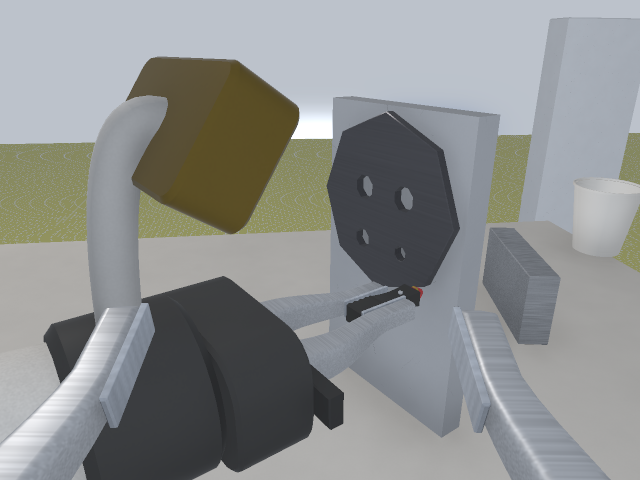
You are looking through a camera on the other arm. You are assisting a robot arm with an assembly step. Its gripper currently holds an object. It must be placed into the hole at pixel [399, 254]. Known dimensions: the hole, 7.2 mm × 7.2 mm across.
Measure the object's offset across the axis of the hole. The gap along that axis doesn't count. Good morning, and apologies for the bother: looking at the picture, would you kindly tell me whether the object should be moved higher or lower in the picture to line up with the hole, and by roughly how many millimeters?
Higher, by 20.5 mm
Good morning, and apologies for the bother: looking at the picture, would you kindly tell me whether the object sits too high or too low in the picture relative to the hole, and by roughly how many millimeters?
Too low, by 20.5 mm
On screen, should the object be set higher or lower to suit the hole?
higher
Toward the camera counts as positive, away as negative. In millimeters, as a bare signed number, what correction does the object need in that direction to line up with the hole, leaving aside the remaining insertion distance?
-11.1
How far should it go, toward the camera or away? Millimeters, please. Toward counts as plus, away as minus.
-11.1 mm
